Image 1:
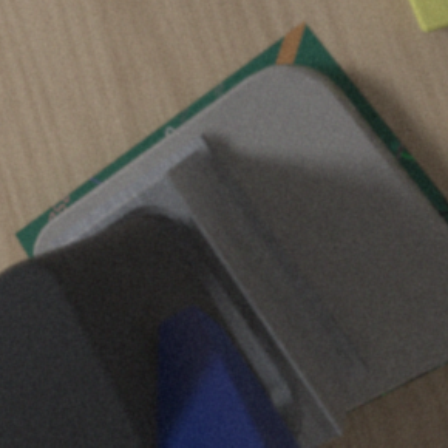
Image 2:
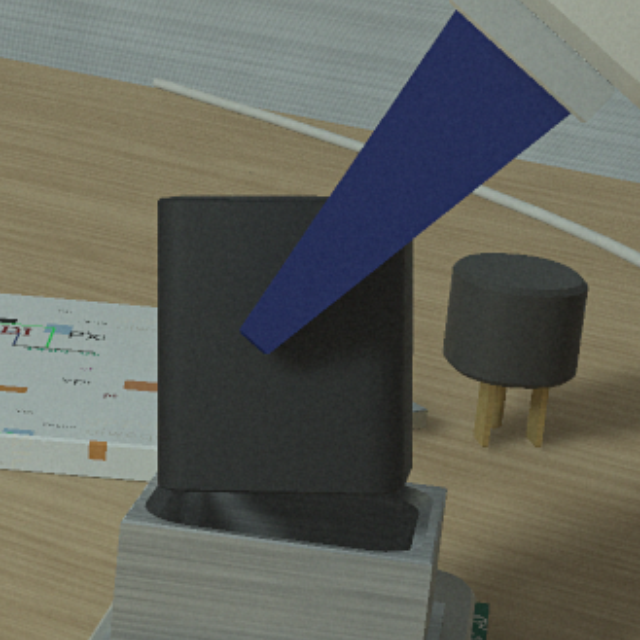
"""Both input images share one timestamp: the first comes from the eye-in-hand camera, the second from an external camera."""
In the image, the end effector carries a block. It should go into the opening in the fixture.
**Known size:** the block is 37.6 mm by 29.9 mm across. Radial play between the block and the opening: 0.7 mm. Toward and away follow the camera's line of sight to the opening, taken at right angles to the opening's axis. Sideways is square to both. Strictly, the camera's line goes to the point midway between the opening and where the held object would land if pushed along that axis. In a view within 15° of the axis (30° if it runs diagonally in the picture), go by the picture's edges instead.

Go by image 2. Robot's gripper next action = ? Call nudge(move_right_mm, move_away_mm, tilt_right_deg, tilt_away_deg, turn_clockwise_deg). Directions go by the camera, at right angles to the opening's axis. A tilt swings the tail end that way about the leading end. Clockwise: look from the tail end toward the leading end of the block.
nudge(1.1, -0.2, 6, -8, 0)
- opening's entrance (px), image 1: [158, 350]
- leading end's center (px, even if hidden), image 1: [147, 354]
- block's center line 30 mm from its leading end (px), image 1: [73, 425]
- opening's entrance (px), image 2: [293, 502]
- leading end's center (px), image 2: [288, 478]
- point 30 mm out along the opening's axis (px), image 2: [313, 317]
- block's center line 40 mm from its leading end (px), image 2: [289, 223]
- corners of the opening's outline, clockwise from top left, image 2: [189, 458], [423, 490], [408, 551], [150, 515]
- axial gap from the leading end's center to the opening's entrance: 4 mm
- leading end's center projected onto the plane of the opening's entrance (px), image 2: [285, 501]
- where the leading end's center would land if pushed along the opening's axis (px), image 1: [154, 344]
